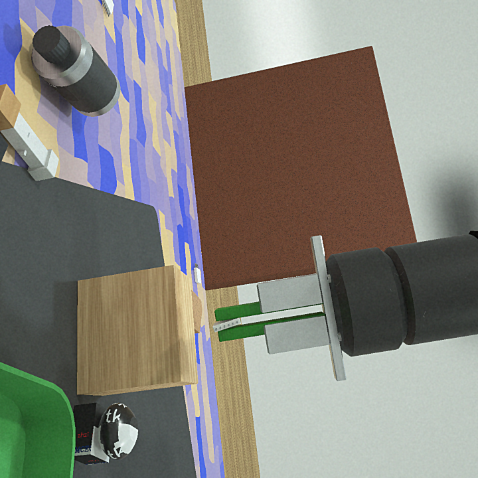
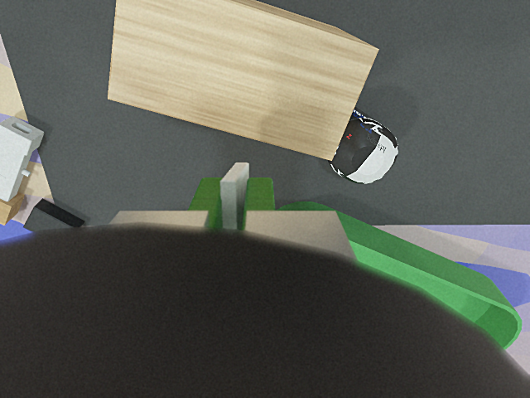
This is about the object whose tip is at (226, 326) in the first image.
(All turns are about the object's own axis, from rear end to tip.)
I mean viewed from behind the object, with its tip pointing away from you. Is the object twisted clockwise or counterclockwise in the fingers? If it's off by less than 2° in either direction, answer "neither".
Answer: clockwise
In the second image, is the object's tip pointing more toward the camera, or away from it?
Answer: away
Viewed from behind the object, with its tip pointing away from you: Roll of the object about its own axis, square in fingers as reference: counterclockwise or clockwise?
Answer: clockwise
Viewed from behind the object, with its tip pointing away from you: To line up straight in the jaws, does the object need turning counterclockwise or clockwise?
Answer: counterclockwise
